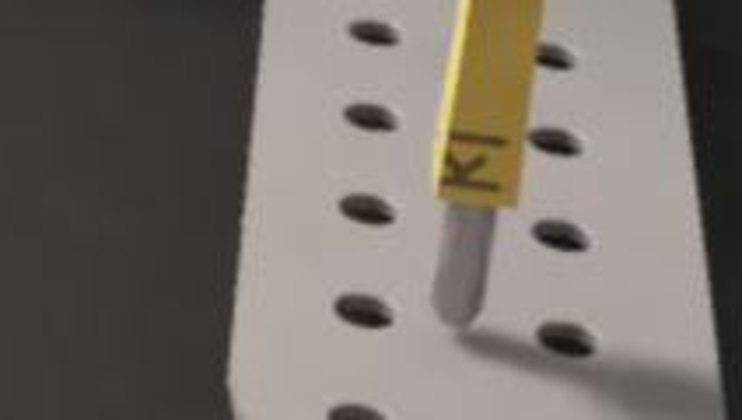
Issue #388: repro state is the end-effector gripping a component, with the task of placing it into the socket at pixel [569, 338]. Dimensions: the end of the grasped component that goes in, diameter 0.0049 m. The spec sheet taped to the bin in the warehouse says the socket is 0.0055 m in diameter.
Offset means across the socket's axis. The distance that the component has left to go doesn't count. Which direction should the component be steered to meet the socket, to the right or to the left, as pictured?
It should be steered to the right.
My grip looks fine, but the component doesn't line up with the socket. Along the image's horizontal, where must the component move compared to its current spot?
To the right of it.
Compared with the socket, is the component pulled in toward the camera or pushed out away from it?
Pulled in
